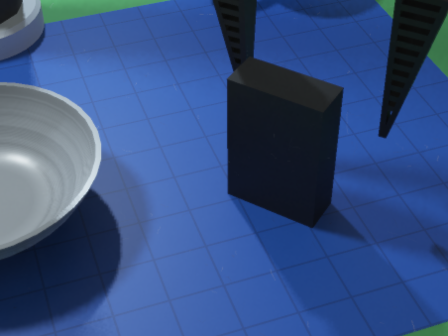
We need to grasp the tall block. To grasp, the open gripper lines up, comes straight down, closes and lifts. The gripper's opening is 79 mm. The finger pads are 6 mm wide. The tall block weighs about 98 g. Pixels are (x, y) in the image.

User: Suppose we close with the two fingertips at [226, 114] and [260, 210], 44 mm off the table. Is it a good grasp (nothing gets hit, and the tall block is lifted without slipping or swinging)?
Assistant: No
